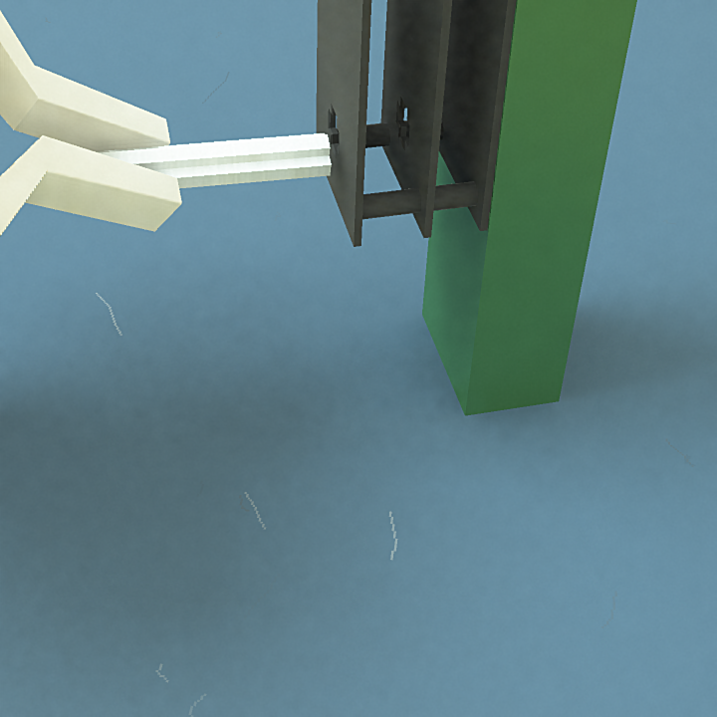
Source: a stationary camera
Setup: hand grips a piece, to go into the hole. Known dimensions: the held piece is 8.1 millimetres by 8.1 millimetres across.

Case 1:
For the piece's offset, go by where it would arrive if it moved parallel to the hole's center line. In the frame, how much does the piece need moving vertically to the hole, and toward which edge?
4.5 mm, toward the top edge
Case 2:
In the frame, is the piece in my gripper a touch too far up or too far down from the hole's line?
down
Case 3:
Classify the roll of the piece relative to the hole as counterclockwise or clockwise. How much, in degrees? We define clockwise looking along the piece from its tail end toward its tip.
Clockwise, 17°
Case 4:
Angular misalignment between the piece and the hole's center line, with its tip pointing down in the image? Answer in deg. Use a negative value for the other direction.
2
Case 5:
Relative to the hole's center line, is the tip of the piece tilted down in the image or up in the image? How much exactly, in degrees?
Down, 2°
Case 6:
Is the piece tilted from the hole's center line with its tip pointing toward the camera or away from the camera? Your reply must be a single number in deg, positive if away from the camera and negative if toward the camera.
-2
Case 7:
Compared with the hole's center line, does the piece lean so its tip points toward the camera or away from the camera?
Toward
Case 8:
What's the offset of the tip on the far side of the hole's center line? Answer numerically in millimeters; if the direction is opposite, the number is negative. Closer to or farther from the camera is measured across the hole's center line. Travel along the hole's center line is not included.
-3.3
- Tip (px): [327, 154]
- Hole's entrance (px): [333, 131]
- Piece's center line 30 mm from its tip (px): [177, 166]
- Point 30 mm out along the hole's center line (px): [186, 146]
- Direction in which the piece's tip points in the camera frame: [0.98, -0.11, 0.15]
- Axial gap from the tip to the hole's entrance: 2.4 mm
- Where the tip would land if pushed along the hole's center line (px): [339, 153]
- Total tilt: 3°
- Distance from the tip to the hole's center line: 5.6 mm
